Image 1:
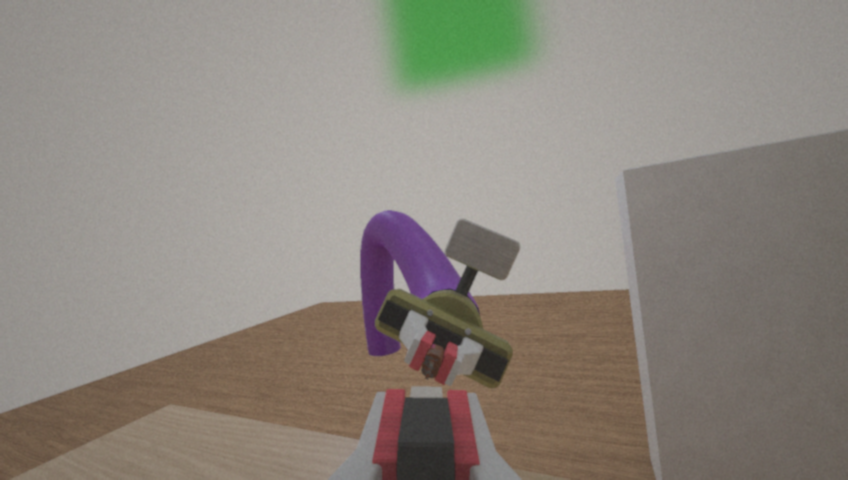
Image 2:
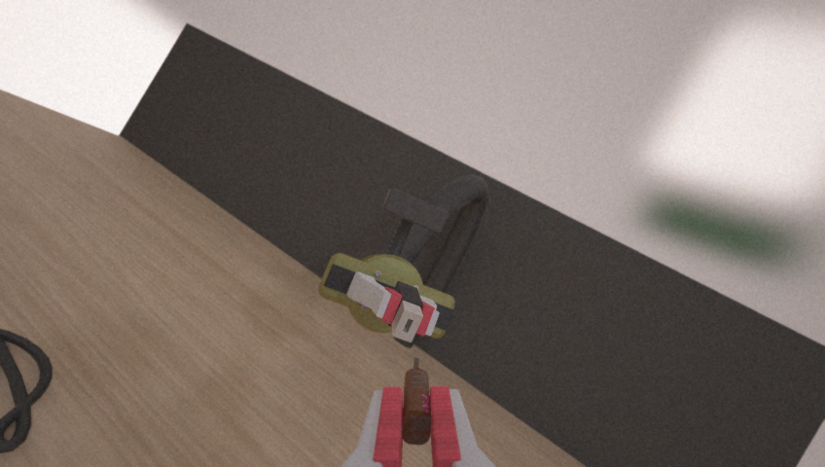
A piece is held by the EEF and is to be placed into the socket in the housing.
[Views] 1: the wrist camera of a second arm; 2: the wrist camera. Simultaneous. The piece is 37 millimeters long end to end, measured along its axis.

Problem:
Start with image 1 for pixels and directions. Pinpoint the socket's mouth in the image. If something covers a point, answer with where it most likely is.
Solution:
(426, 409)
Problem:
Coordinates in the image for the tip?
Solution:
(428, 372)
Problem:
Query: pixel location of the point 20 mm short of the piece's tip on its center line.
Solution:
(432, 362)
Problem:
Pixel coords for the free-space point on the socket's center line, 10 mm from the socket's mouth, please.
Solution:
(426, 399)
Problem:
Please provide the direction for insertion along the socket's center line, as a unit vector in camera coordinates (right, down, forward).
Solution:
[-0.01, -0.08, -1.00]
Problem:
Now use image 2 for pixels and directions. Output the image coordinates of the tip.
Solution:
(415, 365)
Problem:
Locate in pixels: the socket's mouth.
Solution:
(407, 326)
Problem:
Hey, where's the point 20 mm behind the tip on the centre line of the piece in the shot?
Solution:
(416, 394)
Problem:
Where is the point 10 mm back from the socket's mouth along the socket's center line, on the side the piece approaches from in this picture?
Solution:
(409, 334)
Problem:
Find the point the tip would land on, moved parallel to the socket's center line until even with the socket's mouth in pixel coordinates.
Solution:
(407, 323)
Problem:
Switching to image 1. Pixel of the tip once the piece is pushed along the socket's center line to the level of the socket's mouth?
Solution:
(429, 405)
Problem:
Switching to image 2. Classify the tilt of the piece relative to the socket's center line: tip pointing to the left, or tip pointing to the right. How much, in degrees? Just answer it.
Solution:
right, 6°
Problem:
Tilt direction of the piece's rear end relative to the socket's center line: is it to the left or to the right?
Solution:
left
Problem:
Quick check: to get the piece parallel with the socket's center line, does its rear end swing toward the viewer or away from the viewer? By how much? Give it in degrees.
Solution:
away, 3°
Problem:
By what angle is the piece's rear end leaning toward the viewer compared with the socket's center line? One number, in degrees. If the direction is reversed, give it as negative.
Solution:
+3
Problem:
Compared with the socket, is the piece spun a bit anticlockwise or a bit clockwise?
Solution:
anticlockwise
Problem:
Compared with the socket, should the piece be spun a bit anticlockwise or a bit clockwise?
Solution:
clockwise
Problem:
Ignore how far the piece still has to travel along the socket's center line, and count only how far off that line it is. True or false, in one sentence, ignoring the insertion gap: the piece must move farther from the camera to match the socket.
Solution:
True, it must move farther from the camera.
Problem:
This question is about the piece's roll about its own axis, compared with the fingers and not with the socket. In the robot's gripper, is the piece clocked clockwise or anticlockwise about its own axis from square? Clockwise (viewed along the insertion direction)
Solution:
clockwise
